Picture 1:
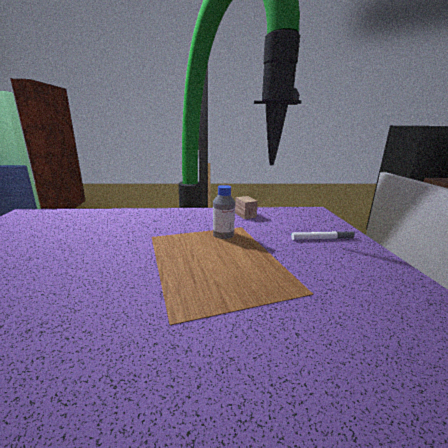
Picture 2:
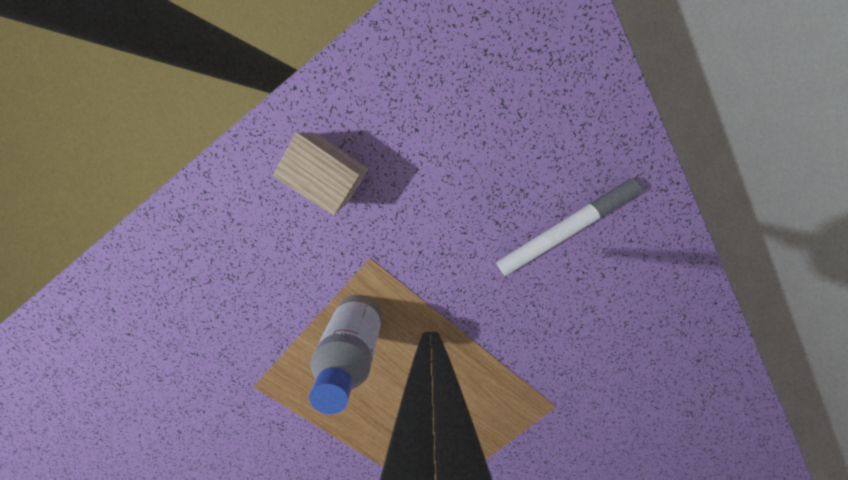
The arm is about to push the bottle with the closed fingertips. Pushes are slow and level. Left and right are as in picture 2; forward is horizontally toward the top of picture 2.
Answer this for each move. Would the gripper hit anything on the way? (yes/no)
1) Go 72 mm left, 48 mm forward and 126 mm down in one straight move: yes
